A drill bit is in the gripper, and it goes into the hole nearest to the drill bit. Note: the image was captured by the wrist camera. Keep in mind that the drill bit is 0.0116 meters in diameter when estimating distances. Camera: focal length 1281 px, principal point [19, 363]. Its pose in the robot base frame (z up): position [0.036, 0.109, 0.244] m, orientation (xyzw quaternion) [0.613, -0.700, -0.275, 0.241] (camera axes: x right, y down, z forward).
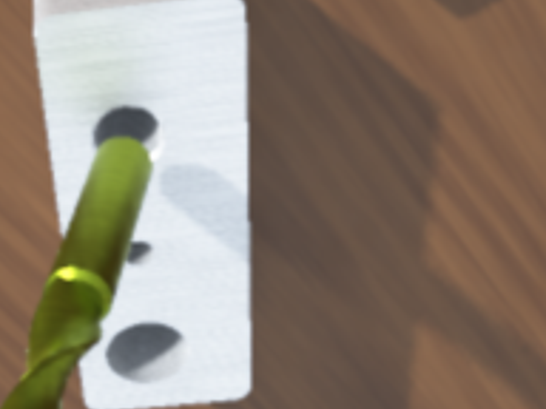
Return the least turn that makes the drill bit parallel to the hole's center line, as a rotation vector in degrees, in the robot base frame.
[12, -7, 0]
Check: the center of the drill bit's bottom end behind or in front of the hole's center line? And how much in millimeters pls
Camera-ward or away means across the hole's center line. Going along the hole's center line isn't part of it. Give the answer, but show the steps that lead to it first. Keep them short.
Leading end at [124, 161], hole at [128, 137]
Gap along the axis ≈ 8.4 mm
Pushed straight in, it lands at [121, 137]
Its miss has a component of 1.4 px toward the viewer
Scale that way ≈ 4.32 px/mm
Offset = 1.4 / 4.32 = 0.3 mm
So: in front, 0.3 mm
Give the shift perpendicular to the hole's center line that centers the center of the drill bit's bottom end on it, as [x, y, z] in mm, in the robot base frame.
[-0.3, -1.2, 0.0]
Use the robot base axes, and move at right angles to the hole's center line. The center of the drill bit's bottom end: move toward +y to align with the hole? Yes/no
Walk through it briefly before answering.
Move to the right ≈ 1.2 mm, along [0.02, -1.00, 0.00]
Move away from the viewer ≈ 0.3 mm, along [-1.00, -0.02, 0.00]
y: 1.2 × -1.0 + 0.3 × -0.02 = -1.2 mm
So: no
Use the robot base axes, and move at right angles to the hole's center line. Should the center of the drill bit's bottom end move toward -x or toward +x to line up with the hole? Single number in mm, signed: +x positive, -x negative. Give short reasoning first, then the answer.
Move to the right ≈ 1.2 mm, along [0.02, -1.00, 0.00]
Move away from the viewer ≈ 0.3 mm, along [-1.00, -0.02, 0.00]
x: 1.2 × 0.02 + 0.3 × -1.0 = -0.3 mm
So: -0.3
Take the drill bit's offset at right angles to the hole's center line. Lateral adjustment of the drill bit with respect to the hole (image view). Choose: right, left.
Right
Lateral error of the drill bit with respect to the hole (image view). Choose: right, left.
Left
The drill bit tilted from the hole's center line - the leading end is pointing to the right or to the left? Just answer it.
right
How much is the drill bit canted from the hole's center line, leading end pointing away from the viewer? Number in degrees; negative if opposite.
7
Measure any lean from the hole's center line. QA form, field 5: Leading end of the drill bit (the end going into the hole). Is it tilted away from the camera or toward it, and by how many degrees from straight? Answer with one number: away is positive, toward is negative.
7°
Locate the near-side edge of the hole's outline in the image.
[124, 108]
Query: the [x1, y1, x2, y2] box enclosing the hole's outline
[93, 108, 162, 166]
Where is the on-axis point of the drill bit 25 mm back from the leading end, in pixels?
[101, 229]
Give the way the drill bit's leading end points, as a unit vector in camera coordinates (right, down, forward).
[0.22, -0.60, 0.77]
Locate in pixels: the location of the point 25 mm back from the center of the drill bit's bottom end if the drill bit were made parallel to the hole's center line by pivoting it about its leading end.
[132, 241]
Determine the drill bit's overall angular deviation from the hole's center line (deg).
14°
